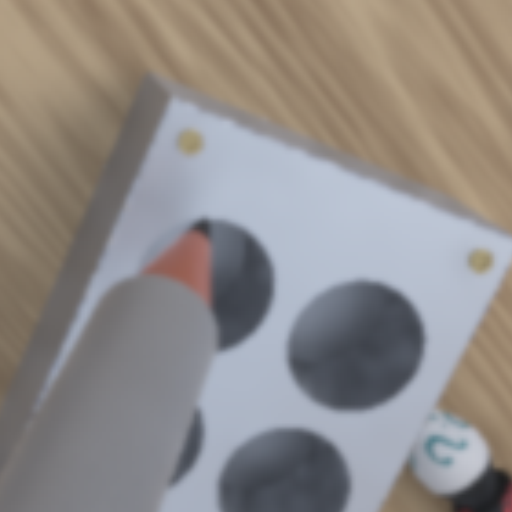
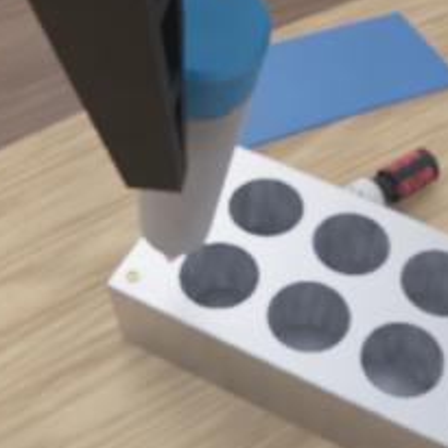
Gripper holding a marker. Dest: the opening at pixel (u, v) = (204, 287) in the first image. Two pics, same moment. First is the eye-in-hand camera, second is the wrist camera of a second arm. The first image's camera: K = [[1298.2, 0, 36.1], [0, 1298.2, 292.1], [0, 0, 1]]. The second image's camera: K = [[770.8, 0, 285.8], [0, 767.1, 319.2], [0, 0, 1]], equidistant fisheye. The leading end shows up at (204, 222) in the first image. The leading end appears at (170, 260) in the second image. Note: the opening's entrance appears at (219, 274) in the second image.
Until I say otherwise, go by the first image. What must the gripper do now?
Tilt the marker's rear end 19 degrees right and 9 degrees up in the image, pivoting on its leading end. Move the marker 13.2 mm down in the image. Then guide it straight in.
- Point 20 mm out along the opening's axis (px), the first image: (226, 326)
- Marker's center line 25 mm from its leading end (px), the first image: (173, 291)
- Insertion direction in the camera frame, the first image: [-0.05, -0.29, 0.95]
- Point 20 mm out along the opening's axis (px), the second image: (216, 232)
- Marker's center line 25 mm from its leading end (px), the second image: (173, 236)
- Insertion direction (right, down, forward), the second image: [-0.04, 0.51, 0.86]
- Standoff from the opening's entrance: 7.7 mm
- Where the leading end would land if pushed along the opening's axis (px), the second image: (172, 275)
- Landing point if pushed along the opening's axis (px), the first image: (196, 211)
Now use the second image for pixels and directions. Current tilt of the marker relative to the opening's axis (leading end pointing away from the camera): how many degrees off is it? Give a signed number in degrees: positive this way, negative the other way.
+21
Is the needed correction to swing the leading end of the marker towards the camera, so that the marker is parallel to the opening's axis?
Yes
